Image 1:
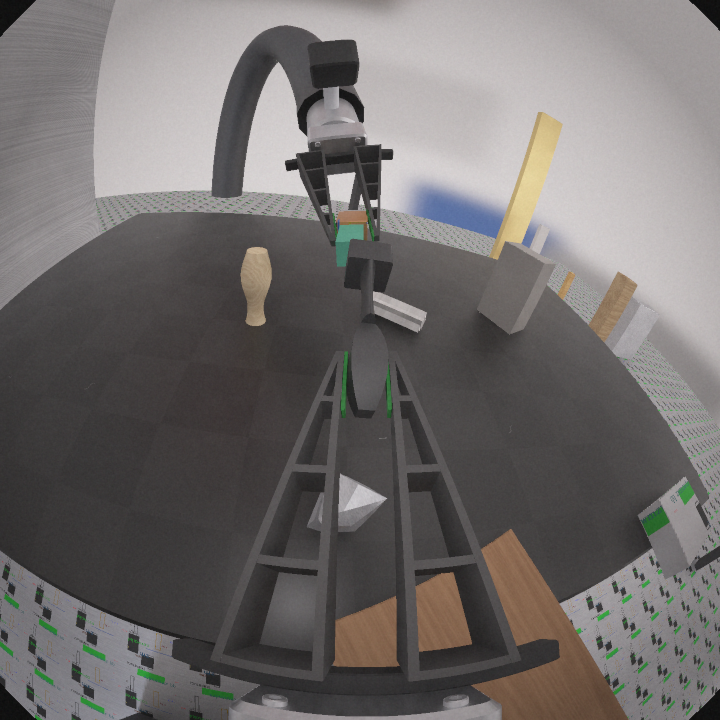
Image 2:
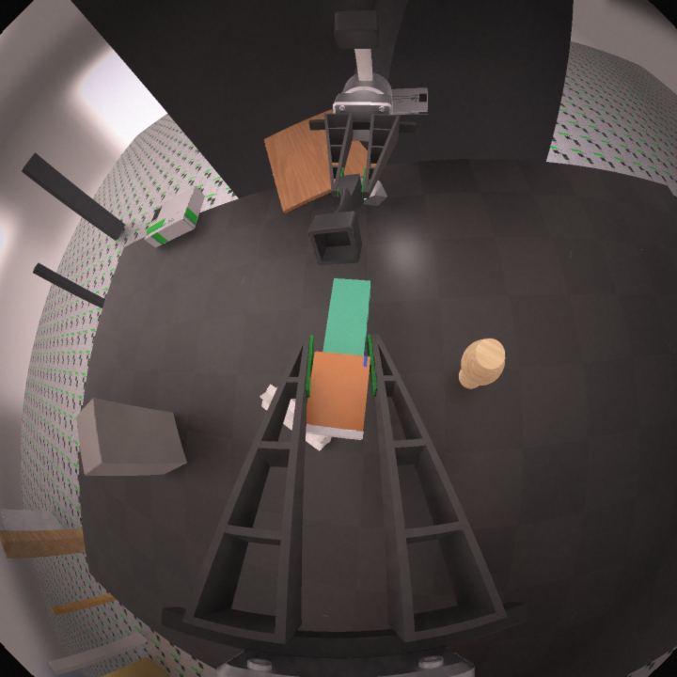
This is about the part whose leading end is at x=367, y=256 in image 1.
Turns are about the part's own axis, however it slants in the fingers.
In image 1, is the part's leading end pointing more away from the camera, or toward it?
away

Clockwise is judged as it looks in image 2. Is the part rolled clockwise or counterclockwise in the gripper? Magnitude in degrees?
10° counterclockwise

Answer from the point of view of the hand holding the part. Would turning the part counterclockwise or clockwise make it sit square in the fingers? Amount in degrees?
10° counterclockwise

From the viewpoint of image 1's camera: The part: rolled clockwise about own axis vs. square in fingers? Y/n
yes

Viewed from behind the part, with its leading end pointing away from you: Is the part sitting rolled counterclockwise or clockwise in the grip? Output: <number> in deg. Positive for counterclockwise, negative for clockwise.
-10
